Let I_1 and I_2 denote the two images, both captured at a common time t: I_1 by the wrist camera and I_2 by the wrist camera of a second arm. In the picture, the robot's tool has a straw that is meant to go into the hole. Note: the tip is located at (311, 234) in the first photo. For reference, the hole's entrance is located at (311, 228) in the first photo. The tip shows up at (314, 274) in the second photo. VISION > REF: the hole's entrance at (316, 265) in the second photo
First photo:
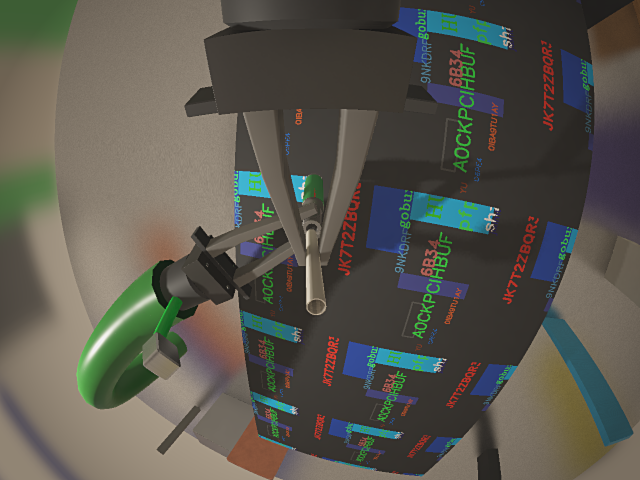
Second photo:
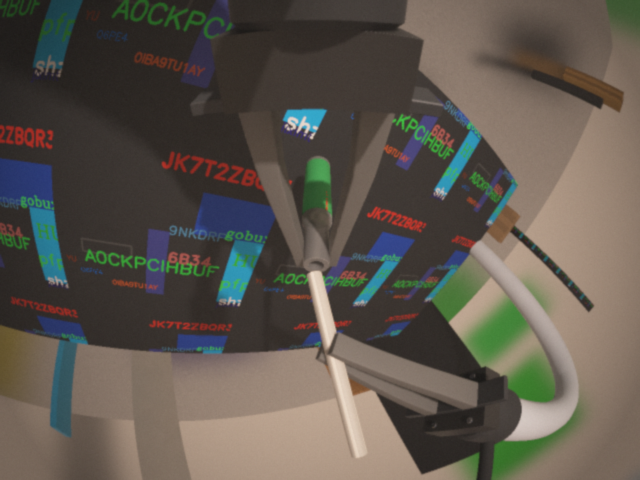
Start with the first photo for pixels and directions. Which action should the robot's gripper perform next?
Swing the straw's back end 16° farther from the camera, pivoting on its tip. Move the straw 1.4 mm closer to the camera. Then slide it straight in.
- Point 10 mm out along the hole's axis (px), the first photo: (311, 234)
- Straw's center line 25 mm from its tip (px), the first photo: (312, 243)
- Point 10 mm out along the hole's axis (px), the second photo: (315, 278)
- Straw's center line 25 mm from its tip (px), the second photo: (323, 311)
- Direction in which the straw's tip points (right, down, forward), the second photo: [-0.22, -0.85, 0.48]
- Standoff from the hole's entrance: 7.0 mm
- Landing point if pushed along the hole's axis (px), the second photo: (314, 265)
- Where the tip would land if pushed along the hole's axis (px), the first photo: (311, 230)
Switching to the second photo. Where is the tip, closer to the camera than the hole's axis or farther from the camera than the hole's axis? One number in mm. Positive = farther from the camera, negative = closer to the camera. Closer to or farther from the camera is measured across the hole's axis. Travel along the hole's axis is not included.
-0.7
